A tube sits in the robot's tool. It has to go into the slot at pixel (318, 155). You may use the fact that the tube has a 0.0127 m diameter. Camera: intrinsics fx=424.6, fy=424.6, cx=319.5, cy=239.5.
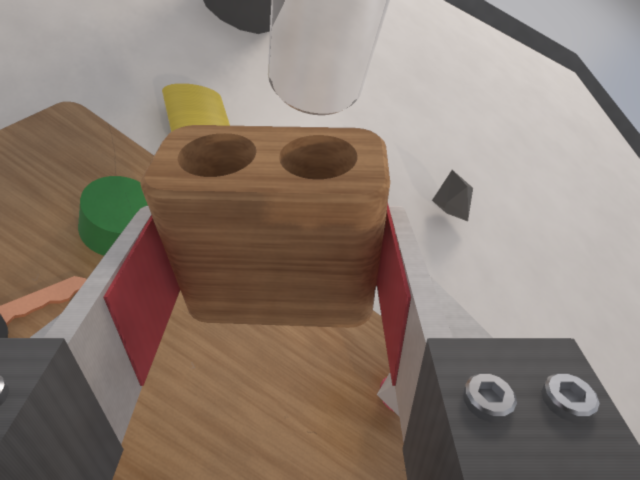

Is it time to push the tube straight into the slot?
Not yet. Tilt the tube's tail end 9 deg left and 17 deg away from the camera, pivoting on its tip. Move the tube 6.2 mm away from the camera. Then push it straight in.
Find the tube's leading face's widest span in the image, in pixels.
85 px
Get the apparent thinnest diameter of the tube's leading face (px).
60 px
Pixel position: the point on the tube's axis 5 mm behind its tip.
(320,51)
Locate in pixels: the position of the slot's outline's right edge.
(357,155)
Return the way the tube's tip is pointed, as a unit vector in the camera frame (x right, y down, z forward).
[-0.15, 0.46, 0.87]
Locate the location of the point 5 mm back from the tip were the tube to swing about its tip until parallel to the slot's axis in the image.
(314,44)
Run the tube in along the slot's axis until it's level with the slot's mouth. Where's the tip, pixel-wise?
(316,177)
